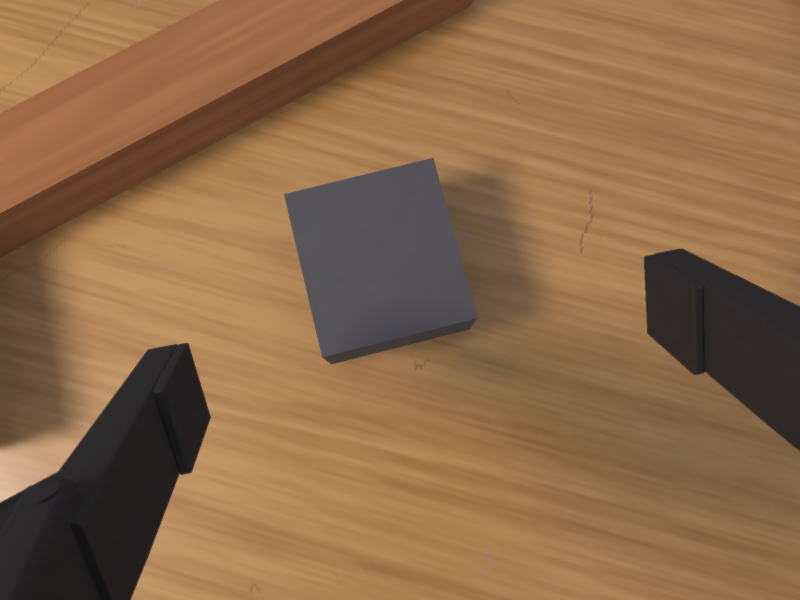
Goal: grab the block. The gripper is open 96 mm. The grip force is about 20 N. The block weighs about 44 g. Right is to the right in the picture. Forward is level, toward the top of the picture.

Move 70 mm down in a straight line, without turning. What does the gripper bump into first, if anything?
The table
